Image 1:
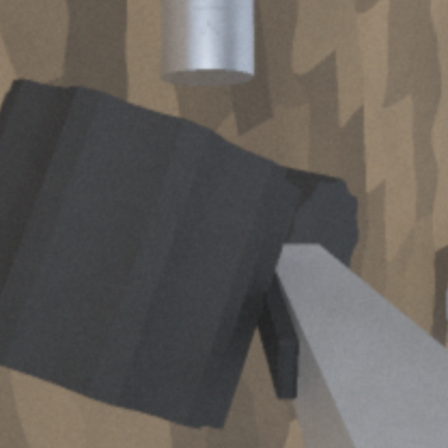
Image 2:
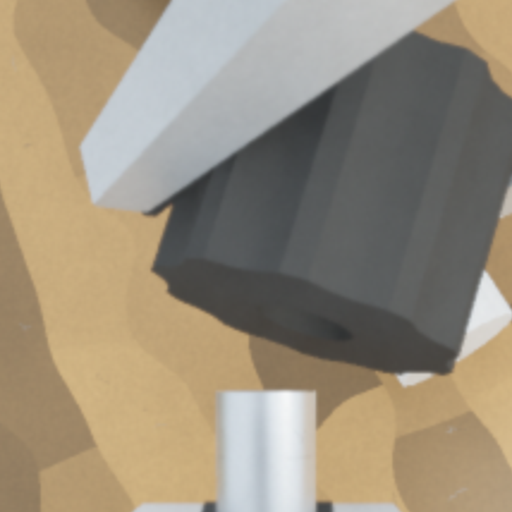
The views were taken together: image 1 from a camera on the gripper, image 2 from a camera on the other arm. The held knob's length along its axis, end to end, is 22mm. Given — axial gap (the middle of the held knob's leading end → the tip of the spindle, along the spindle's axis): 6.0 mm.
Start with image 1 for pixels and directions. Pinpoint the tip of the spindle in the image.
(207, 78)

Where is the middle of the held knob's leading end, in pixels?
(151, 143)

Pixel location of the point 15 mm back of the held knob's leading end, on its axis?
(97, 296)

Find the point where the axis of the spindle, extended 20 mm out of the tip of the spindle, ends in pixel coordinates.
(208, 294)

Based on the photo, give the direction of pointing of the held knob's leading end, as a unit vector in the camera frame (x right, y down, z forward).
[0.33, -0.94, 0.13]

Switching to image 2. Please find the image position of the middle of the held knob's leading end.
(305, 323)

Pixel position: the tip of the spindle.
(265, 391)

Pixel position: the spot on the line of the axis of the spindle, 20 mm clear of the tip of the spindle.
(264, 155)

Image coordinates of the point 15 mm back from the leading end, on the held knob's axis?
(352, 169)

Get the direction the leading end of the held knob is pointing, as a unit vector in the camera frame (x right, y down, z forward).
[-0.29, 0.95, -0.11]

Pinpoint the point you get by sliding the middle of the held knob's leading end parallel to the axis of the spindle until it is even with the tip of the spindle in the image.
(305, 390)

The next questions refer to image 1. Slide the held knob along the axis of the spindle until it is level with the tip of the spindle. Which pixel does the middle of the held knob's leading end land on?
(151, 78)

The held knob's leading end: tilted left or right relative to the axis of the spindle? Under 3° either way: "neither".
Right

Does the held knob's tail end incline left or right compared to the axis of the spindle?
Left

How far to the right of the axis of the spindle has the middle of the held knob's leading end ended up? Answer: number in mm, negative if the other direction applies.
-5.2

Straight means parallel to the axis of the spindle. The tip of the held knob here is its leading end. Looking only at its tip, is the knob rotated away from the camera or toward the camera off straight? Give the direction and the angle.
Away from the camera, 5°

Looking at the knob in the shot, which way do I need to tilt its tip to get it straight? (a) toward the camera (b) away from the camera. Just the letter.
a
